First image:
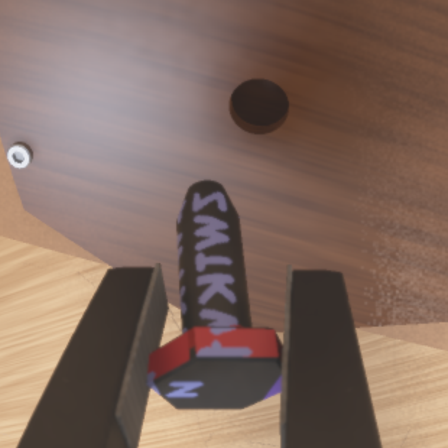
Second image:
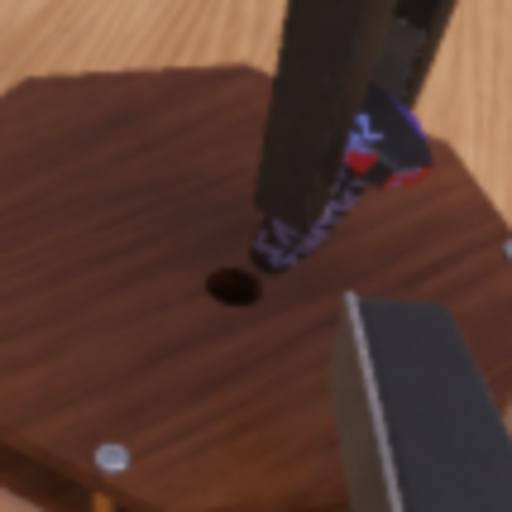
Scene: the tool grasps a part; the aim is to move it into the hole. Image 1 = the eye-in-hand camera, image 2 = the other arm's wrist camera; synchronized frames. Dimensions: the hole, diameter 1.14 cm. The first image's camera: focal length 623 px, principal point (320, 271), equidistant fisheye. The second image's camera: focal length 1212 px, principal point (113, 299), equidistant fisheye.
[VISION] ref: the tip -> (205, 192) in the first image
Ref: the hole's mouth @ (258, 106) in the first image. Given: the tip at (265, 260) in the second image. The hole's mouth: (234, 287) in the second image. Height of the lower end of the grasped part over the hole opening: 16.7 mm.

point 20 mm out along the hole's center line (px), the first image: (248, 152)
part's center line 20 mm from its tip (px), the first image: (213, 293)
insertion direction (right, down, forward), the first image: [-0.01, -0.59, 0.80]
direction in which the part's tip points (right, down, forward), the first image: [-0.16, -0.84, 0.51]
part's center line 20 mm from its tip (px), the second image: (328, 186)
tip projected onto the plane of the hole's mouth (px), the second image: (252, 330)
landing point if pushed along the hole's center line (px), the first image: (218, 150)

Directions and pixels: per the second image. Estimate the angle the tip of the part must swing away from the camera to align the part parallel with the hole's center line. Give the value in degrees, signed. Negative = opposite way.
-1

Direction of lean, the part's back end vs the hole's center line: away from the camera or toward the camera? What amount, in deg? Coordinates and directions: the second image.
1 degree toward

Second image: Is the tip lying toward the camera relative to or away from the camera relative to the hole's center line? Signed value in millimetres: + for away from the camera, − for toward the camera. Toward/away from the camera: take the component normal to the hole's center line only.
-11

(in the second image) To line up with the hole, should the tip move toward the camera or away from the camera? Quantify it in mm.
11 mm away

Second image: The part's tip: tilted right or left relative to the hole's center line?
left

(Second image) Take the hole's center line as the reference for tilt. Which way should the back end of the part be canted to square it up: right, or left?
It should be canted left.

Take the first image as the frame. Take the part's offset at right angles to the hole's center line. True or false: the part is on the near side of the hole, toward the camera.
False

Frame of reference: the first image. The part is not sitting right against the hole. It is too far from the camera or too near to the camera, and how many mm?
Too far from the camera, by 11 mm.
